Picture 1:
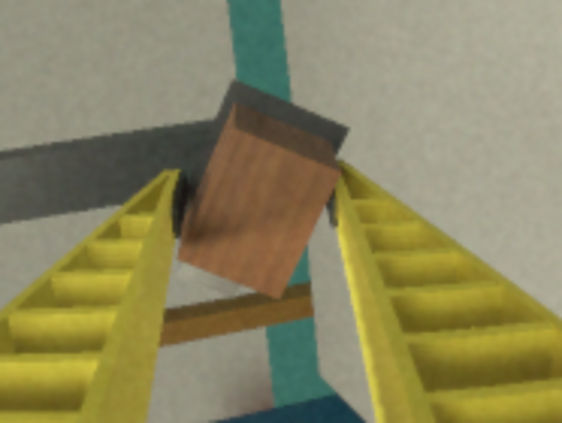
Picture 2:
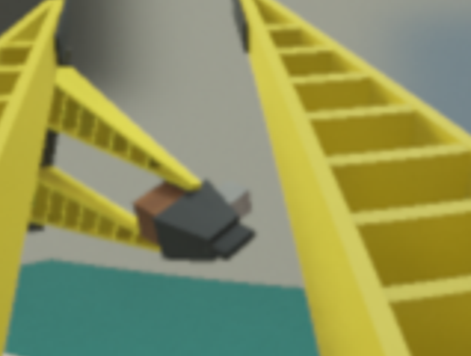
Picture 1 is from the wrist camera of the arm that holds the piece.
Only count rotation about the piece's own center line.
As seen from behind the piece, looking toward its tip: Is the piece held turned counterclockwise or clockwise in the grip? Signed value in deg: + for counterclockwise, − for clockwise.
-27.2
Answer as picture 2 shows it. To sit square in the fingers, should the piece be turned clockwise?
yes
